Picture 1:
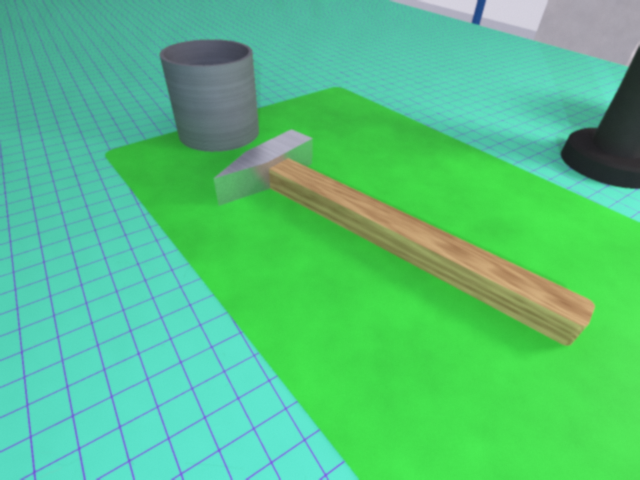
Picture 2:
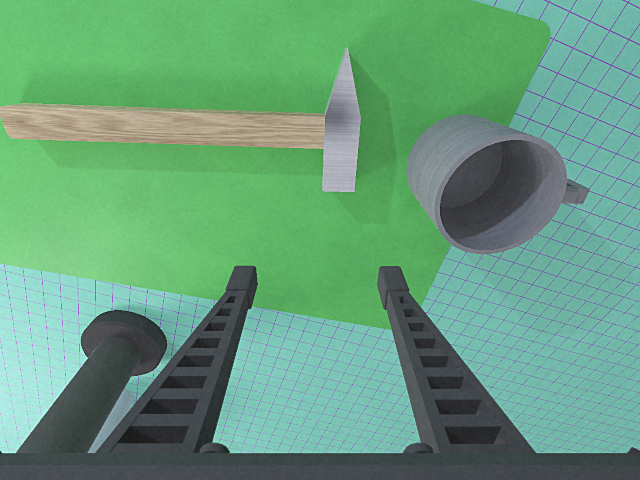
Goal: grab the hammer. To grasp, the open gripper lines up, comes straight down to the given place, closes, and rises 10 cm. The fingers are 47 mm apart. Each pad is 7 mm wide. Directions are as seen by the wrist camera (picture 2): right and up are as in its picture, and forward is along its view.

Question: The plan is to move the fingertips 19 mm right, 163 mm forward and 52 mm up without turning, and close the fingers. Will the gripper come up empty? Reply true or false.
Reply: true
